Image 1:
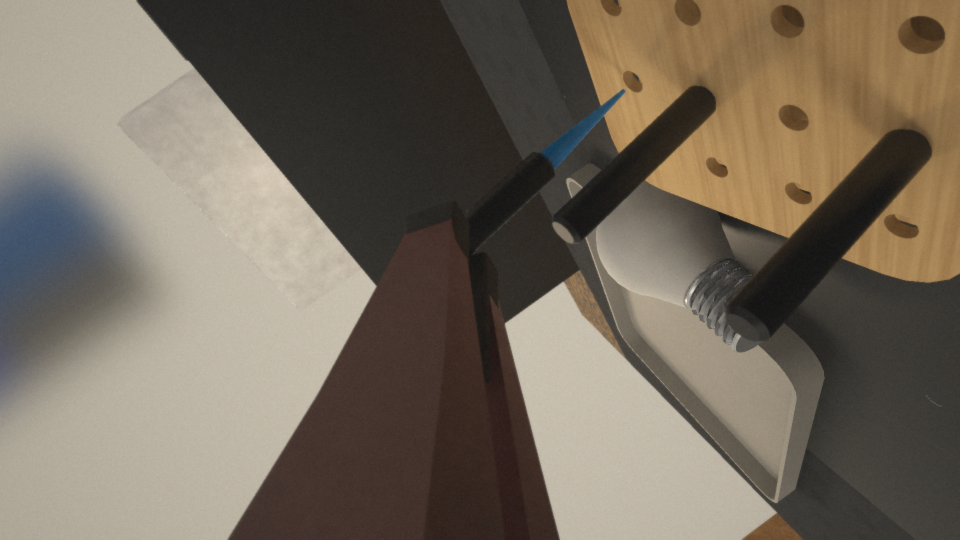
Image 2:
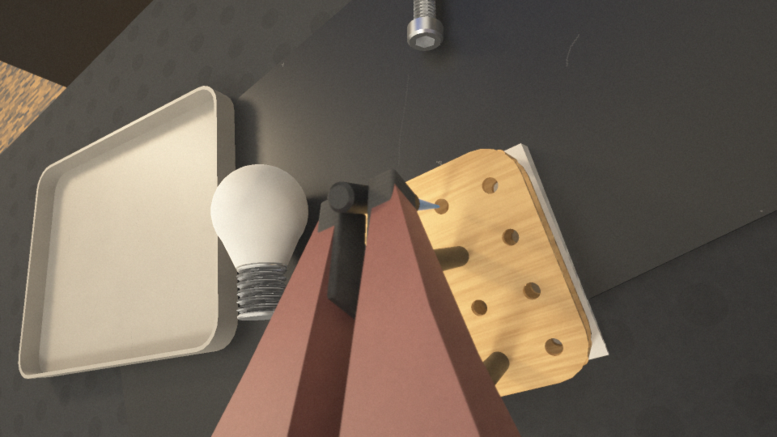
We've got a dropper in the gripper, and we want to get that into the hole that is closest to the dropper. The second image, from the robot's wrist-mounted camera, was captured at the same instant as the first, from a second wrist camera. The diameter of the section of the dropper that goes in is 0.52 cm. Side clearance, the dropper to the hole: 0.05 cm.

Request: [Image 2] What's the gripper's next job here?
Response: It's lined up and straight, so push it straight in.

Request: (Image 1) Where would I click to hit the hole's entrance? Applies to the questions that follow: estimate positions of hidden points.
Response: (632, 81)

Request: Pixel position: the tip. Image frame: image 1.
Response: (623, 90)

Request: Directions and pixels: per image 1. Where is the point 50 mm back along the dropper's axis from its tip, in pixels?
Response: (475, 226)

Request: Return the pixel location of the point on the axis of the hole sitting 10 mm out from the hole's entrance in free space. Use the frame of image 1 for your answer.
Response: (604, 107)

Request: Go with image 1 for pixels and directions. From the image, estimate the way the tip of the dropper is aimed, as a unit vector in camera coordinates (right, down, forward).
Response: [0.71, -0.67, 0.19]

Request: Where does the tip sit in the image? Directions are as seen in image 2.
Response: (438, 206)

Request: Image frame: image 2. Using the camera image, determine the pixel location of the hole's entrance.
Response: (441, 206)

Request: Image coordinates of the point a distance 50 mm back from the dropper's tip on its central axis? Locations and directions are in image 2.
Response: (378, 200)

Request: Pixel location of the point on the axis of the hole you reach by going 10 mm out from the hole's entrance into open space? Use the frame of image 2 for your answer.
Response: (432, 205)

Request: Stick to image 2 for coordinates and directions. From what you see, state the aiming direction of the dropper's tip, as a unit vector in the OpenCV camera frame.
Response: [0.44, 0.01, 0.90]

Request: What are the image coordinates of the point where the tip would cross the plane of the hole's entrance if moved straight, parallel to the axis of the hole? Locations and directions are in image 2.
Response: (441, 207)

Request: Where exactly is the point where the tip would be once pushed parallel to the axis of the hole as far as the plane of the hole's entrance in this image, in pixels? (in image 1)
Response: (633, 82)
